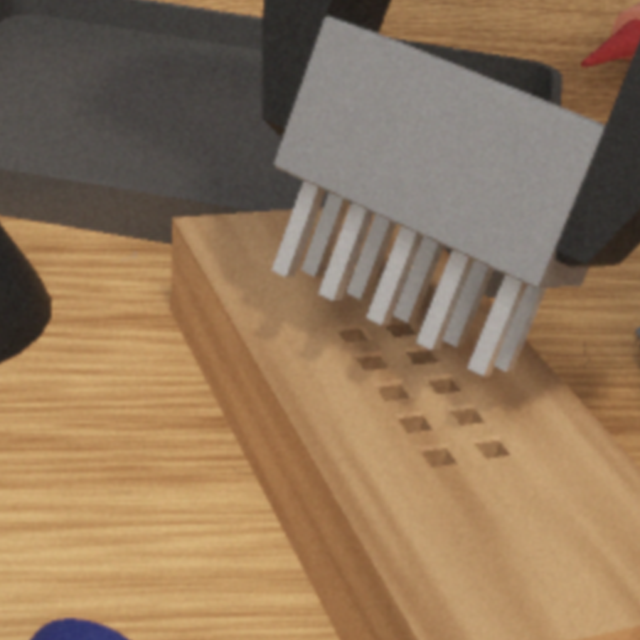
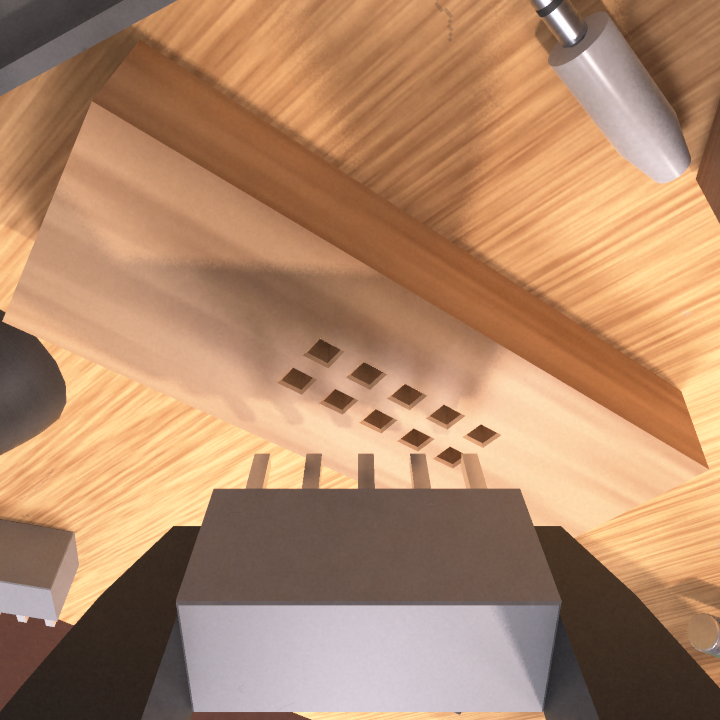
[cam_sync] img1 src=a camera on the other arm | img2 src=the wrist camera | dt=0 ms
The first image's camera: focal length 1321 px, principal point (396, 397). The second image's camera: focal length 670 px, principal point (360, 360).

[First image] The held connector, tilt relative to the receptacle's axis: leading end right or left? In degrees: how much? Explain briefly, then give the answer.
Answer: Leading end at (391, 319)
30 mm back along its center line: (472, 110)
If it were straight, that would be at (418, 111)
The difference has a component of 53.1 px right
At about 7.82 px/mm, that's 53.1 / 7.82 = 6.8 mm
Its tail end leans asin(6.8 / 30) = 13° that way, so its leading end points left
Final answer: 13 deg left

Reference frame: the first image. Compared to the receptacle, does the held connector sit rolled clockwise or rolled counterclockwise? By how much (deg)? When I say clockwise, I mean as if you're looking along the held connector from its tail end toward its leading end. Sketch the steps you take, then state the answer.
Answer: Across its leading end, its midline runs from (291, 269) to (498, 373)
Matched to the receptacle, that would run from (342, 278) to (447, 368)
So it's rolled about 35° counterclockwise
Final answer: 35 deg counterclockwise

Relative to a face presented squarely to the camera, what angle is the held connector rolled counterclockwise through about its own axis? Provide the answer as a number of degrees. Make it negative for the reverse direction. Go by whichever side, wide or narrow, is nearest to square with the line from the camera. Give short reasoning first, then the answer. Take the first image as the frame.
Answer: Across its leading end, its midline runs from (291, 269) to (498, 373)
Square to the camera, that would run from (273, 274) to (508, 365)
So it's rolled about 24° clockwise
Final answer: -24

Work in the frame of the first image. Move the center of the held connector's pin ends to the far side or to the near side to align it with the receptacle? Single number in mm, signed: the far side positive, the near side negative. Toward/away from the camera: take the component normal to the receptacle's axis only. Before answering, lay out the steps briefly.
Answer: The first image: leading end at (391, 319), receptacle at (419, 386)
The second image: leading end at (365, 481), receptacle at (392, 409)
Let g be the gap along the axis, d the offset away from the first image's camera, and s the offset to the right in the first image
s ≈ -5.2 mm
In the first image it looks 8.5 mm out along the axis: 0.85 g + 0.53 d + 0.01 s = 8.5
In the second image it looks 11.5 mm out along the axis: 0.76 g - 0.57 d - 0.3 s = 11.5
Solving: g = 11.4 mm, d = -2.2 mm
Final answer: 2.2

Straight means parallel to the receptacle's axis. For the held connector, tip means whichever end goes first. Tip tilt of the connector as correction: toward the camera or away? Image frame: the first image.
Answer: As correction, the tip should be tilted 17° away from the camera.

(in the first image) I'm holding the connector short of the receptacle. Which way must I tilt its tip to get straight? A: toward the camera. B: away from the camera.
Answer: B
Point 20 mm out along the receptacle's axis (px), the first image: (438, 262)
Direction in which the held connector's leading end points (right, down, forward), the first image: [-0.35, 0.90, 0.26]
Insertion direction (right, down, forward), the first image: [-0.12, 0.83, 0.54]
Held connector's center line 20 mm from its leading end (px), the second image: (367, 570)
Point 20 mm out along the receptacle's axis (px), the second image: (387, 515)
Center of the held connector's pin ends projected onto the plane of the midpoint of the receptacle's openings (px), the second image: (369, 424)
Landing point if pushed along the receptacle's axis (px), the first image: (382, 389)
